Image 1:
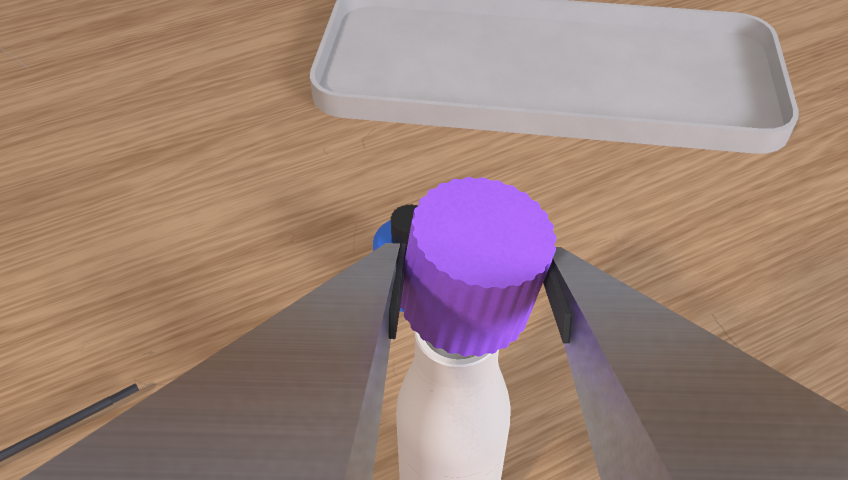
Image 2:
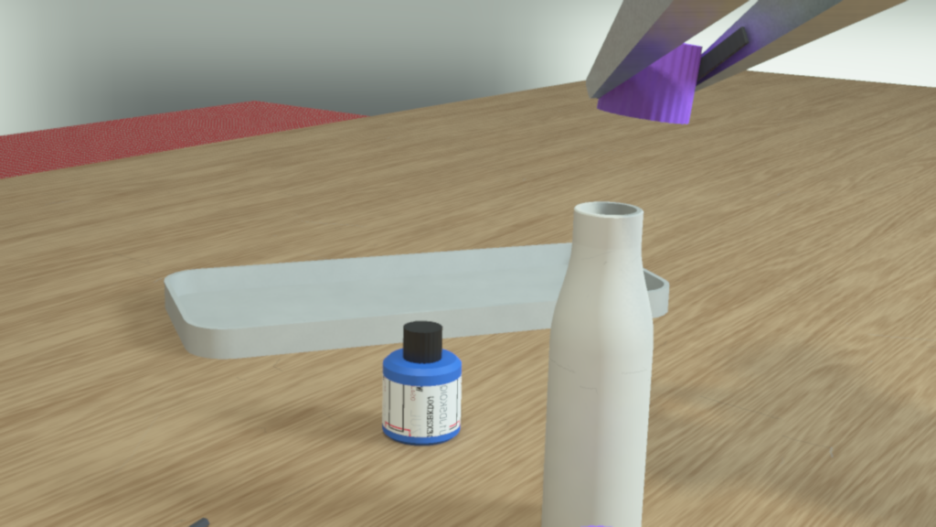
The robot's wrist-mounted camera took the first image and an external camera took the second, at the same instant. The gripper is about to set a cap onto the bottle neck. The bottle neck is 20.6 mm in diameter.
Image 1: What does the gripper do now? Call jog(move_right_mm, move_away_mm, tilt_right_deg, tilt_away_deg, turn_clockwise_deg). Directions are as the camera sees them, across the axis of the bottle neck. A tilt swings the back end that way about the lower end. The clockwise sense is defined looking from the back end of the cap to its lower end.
jog(-1.1, 13.8, -8, 0, 0)
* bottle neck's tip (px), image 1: (457, 329)
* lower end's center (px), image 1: (464, 300)
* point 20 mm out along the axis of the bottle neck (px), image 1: (460, 276)
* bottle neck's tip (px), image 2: (608, 208)
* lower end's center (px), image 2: (642, 115)
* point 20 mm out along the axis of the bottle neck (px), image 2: (612, 142)
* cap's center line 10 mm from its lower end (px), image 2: (648, 80)
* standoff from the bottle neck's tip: 29.8 mm
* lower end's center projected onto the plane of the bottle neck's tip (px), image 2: (636, 218)
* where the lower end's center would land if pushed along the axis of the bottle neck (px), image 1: (459, 379)
